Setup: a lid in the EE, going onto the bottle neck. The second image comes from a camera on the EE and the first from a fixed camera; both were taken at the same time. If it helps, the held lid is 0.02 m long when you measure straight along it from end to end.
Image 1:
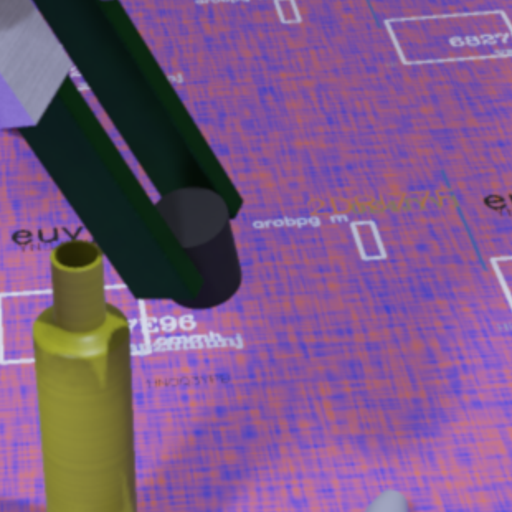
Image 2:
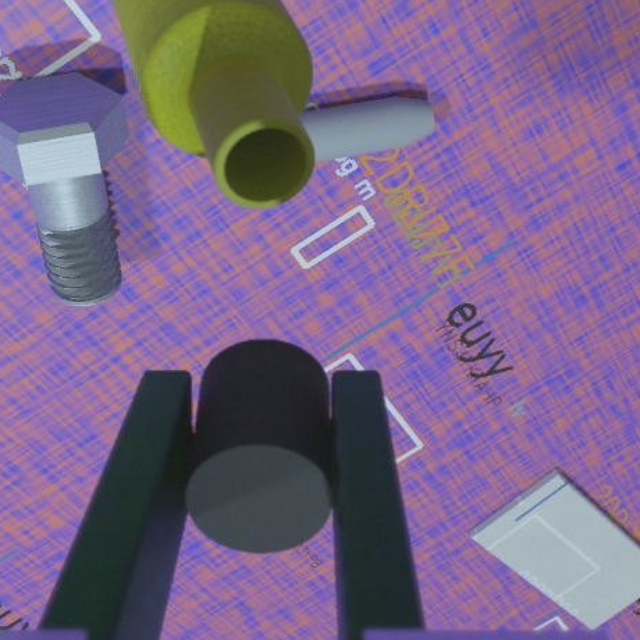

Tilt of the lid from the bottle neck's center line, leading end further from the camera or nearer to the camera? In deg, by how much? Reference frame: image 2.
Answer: 8° further
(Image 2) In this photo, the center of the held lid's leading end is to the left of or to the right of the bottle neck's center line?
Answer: left
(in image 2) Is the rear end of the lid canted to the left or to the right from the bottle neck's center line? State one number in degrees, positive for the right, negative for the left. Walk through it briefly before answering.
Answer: Leading end at (265, 389)
10 mm back along its center line: (262, 442)
If it were straight, that would be at (283, 444)
The difference has a component of 19.1 px to the left
At about 8.48 px/mm, that's 19.1 / 8.48 = 2.3 mm
Its rear end leans asin(2.3 / 10) = 13° that way, so its leading end points to the right
Final answer: -13
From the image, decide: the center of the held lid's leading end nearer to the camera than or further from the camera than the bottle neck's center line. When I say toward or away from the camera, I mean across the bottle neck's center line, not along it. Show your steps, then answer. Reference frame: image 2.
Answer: Image 2: leading end at (265, 389), bottle neck at (265, 165)
Image 1: leading end at (203, 280), bottle neck at (76, 254)
Let g be the gap along the axis, d the offset away from image 2's camera, and s the offset to the right in image 2
s ≈ -9.5 mm
In image 2 it looks 25.5 mm out along the axis: 0.54 g + 0.84 d + 0.06 s = 25.5
In image 1 it looks -6.8 mm out along the axis: 0.8 g - 0.13 d + 0.58 s = -6.8
Solving: g = 3.1 mm, d = 29.0 mm
Final answer: further
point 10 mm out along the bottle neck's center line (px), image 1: (74, 217)
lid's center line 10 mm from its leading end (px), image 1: (195, 248)
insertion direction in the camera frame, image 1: [0.09, 0.83, 0.55]
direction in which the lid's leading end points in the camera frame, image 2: [0.00, -0.53, 0.85]
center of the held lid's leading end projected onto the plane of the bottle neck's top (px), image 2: (259, 373)
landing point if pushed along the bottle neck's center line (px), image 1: (203, 292)
